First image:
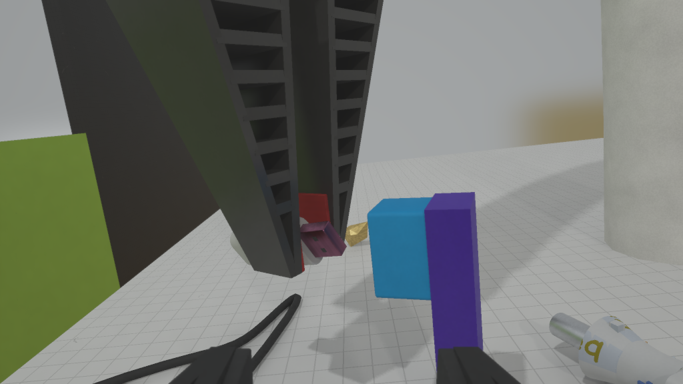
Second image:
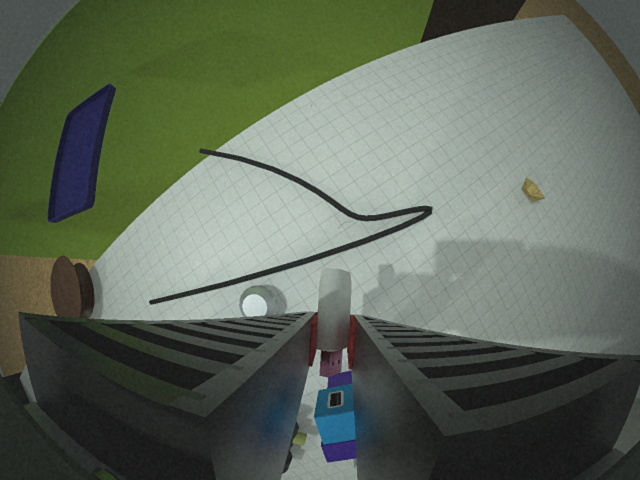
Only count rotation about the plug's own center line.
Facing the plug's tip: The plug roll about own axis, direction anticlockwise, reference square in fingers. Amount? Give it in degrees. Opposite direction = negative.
28
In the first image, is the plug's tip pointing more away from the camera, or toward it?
Toward
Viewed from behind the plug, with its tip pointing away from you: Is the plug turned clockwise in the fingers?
Yes
